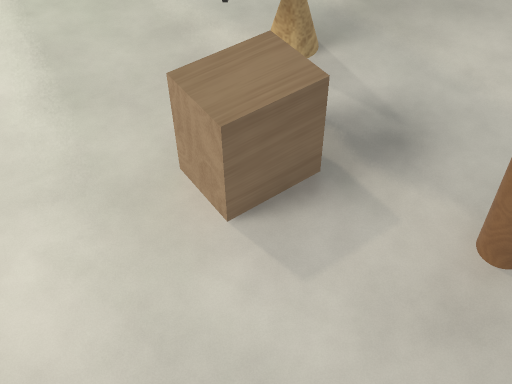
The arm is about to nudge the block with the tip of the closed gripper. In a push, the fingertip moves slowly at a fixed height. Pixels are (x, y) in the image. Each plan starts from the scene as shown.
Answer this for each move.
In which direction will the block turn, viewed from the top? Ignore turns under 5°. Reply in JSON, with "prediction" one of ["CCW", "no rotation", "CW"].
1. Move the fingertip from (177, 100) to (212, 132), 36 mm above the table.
{"prediction": "CCW"}
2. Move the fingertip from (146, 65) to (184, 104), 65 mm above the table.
{"prediction": "CCW"}
